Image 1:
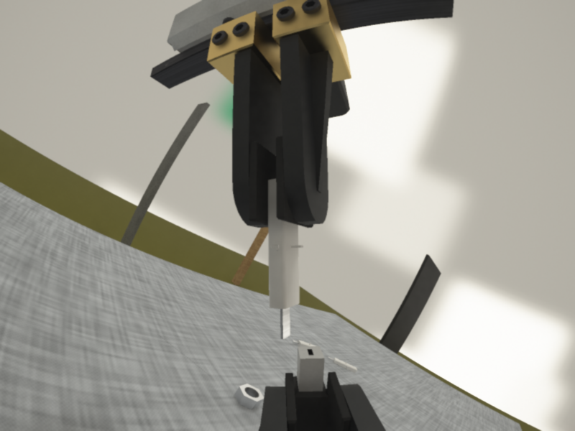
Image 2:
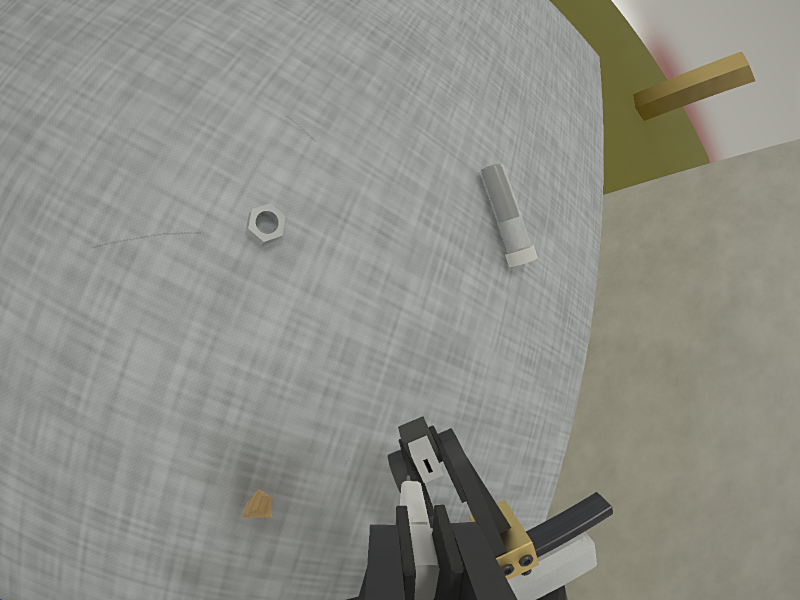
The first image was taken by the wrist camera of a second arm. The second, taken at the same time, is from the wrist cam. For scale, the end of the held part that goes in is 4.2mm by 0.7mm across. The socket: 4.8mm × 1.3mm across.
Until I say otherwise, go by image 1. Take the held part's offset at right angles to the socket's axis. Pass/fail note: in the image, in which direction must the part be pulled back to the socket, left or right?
Right
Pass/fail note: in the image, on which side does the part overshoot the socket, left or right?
Left
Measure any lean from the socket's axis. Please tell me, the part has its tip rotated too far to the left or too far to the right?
Too far to the right.
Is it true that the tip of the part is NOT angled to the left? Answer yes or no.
yes
